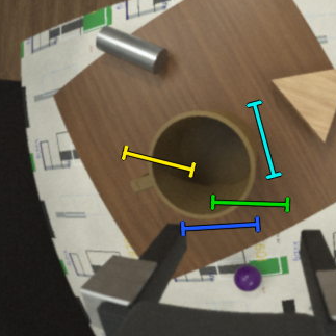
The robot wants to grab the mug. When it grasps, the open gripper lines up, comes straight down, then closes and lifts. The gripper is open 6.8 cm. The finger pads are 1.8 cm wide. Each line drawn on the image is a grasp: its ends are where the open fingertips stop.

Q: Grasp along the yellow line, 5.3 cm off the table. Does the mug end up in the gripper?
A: Yes
